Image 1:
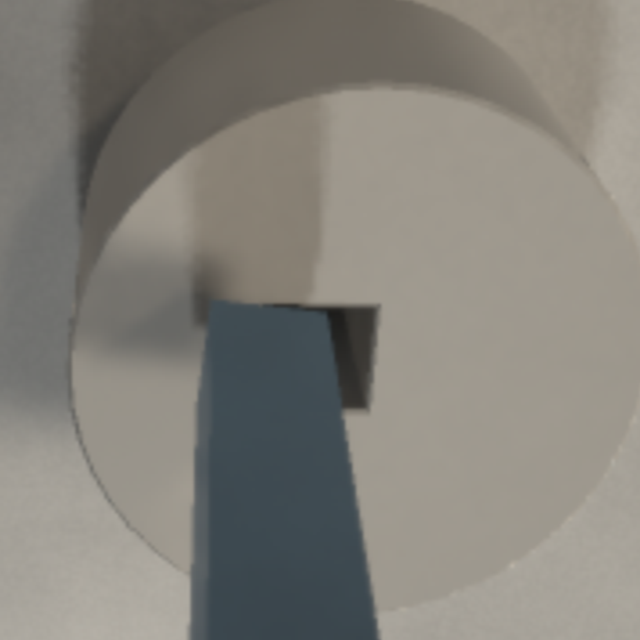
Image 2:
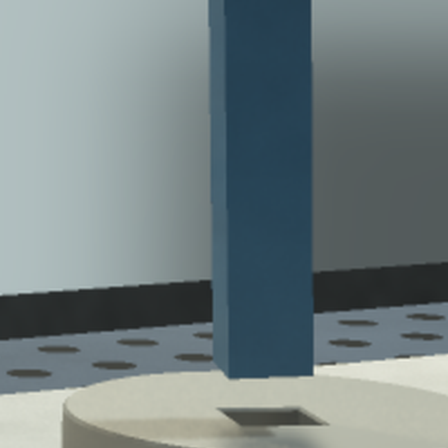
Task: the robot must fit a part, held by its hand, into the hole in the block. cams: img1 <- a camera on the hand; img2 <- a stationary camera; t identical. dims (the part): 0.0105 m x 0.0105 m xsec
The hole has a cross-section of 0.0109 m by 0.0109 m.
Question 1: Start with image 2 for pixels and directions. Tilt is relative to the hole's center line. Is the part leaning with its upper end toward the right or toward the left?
Its upper end is leaning toward the left.
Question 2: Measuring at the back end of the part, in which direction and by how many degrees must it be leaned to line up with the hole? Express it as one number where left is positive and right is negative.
-2°
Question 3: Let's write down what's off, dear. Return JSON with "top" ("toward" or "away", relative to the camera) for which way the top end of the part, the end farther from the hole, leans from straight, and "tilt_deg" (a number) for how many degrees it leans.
{"top": "toward", "tilt_deg": 2}
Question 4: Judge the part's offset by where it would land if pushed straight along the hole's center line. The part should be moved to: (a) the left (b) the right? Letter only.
b
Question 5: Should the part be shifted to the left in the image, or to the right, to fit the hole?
It should be shifted to the right.
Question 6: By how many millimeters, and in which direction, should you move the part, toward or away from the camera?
6.6 mm away from the camera
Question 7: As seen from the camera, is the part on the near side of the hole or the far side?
near
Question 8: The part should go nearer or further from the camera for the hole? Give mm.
Further, 6.6 mm.
